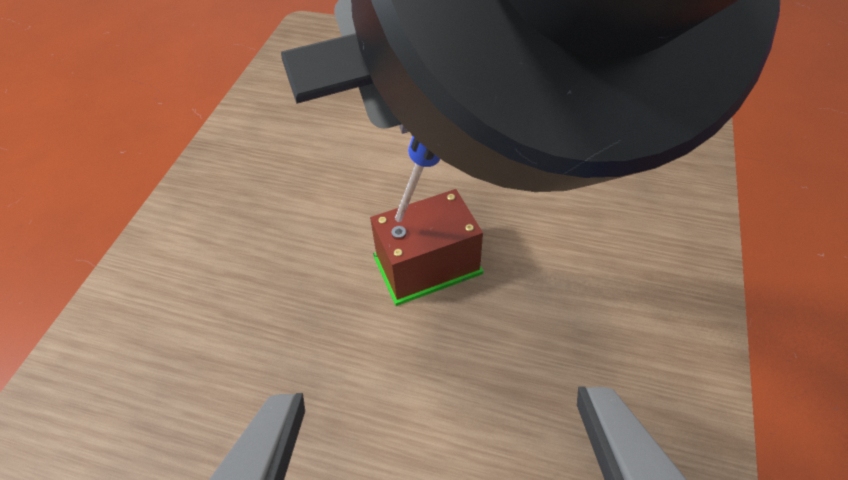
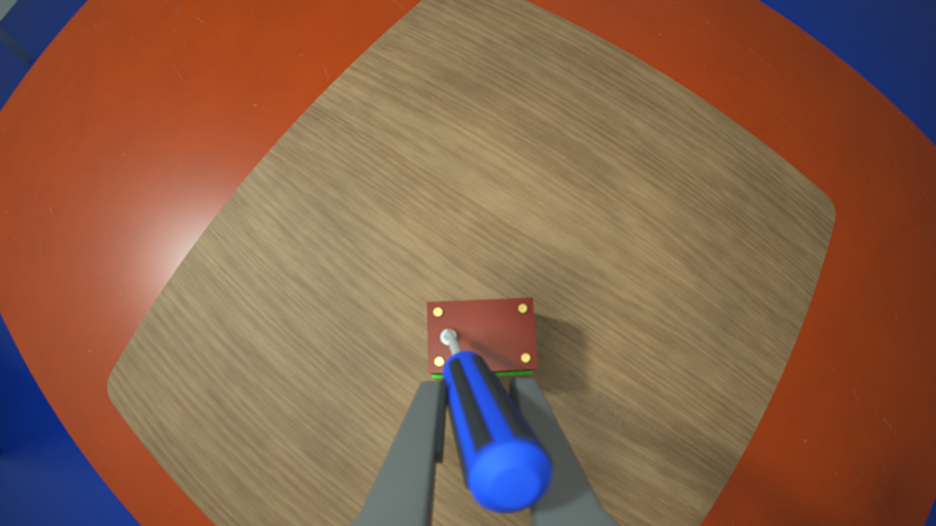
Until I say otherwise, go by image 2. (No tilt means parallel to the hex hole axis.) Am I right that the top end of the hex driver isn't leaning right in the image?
No

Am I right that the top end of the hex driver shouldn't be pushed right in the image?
Yes

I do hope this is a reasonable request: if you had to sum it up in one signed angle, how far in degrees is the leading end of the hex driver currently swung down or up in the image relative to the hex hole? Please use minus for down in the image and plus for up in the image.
+18°

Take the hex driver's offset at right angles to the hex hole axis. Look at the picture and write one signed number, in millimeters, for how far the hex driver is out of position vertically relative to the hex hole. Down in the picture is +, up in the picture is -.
-1 mm

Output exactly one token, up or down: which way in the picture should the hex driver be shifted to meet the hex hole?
down

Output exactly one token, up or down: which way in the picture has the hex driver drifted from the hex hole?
up

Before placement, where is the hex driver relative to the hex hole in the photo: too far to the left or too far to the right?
It's too far to the right.

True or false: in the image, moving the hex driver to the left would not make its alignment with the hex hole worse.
True

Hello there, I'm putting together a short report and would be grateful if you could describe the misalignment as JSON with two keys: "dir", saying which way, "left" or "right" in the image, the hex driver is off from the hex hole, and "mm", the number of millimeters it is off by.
{"dir": "right", "mm": 1}
